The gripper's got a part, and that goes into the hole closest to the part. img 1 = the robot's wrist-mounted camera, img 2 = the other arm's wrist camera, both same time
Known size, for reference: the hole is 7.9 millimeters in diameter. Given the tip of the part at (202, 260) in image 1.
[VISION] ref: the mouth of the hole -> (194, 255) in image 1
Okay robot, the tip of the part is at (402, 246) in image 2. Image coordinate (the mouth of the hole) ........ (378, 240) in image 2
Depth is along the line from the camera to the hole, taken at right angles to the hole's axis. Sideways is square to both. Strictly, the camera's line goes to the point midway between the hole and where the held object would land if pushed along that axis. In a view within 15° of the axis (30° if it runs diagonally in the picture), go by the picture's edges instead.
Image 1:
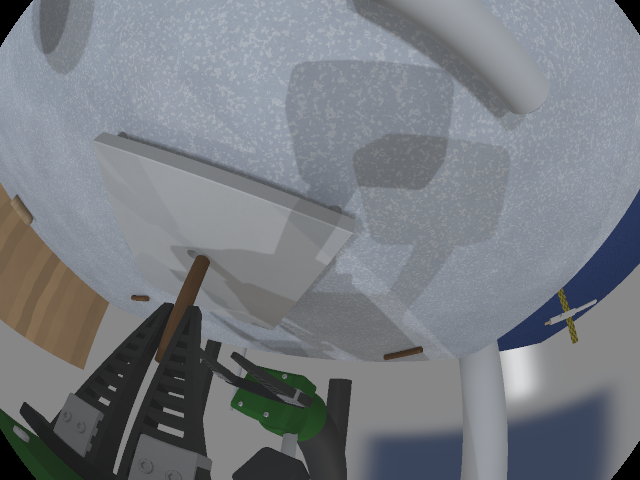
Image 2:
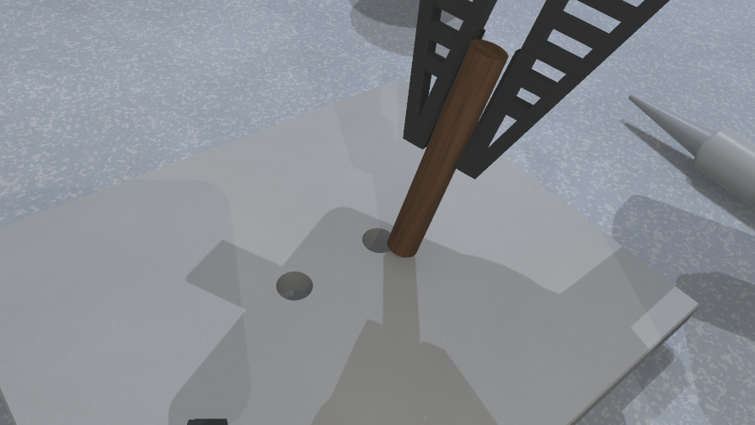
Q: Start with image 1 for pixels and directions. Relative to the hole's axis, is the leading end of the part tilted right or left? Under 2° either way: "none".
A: none
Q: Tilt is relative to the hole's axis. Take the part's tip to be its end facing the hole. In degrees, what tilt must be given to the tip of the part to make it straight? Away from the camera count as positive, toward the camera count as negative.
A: -11.2°
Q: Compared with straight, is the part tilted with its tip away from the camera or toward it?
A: It's tilted with its tip away from the camera.
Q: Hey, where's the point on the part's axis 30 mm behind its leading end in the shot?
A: (179, 315)
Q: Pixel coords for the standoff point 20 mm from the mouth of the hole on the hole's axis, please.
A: (177, 291)
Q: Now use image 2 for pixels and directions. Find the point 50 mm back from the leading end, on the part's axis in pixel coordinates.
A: (488, 51)
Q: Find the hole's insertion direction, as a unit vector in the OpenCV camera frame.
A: [-0.11, 0.70, 0.70]
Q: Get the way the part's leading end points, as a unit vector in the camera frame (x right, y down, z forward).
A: [-0.28, 0.73, 0.62]
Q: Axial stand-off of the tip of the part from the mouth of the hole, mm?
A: 2 mm
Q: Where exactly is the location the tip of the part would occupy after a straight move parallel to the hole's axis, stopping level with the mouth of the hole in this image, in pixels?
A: (400, 252)
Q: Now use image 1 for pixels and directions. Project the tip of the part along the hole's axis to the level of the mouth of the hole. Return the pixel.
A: (204, 257)
